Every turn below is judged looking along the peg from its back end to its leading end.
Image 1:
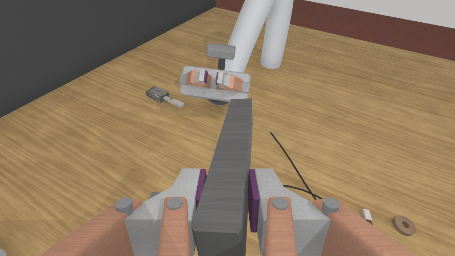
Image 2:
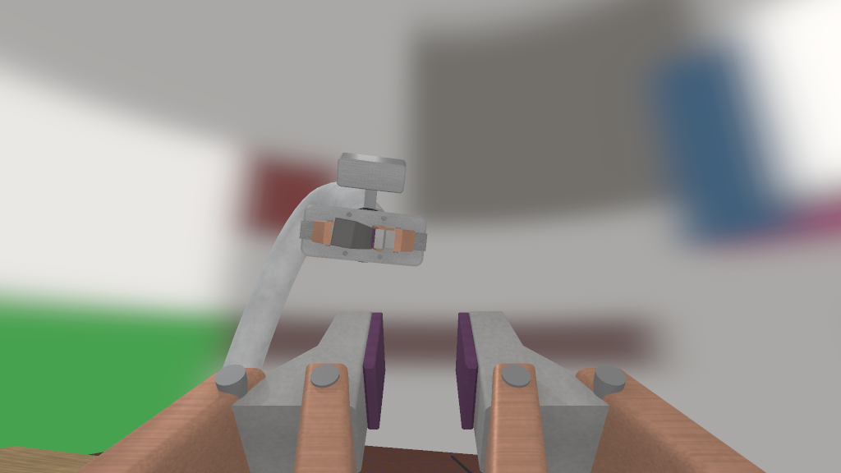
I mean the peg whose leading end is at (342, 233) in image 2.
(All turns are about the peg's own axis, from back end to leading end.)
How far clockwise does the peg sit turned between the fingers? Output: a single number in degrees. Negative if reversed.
-5
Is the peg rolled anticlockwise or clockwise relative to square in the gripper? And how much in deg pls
anticlockwise, 5°
